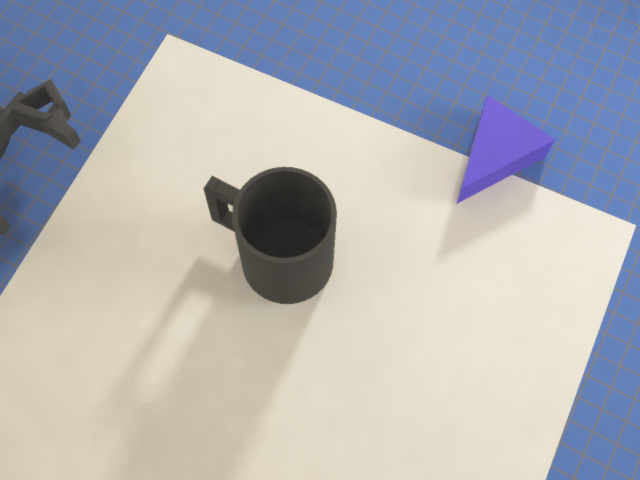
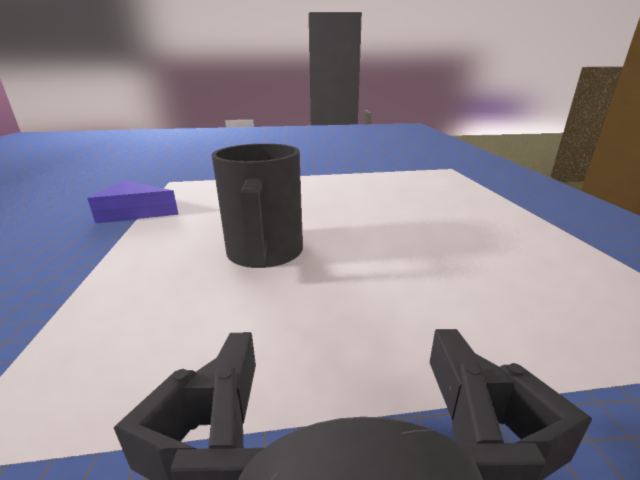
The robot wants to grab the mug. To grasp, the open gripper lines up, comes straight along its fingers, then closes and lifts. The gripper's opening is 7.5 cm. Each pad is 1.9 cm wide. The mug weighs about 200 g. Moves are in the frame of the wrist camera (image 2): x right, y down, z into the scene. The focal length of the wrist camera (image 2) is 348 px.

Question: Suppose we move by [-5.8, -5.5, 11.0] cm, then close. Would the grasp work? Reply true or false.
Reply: true

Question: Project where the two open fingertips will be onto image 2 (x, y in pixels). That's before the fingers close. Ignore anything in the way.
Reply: [203, 228] and [305, 227]

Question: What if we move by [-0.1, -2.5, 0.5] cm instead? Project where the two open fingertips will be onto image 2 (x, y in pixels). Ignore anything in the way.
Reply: [254, 288] and [427, 285]

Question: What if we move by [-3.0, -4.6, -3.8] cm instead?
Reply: [133, 239] and [373, 235]

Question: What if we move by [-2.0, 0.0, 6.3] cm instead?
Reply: [241, 316] and [365, 314]

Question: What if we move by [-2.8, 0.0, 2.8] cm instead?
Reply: [209, 332] and [358, 329]

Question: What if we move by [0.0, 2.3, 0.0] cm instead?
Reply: [254, 403] and [432, 400]
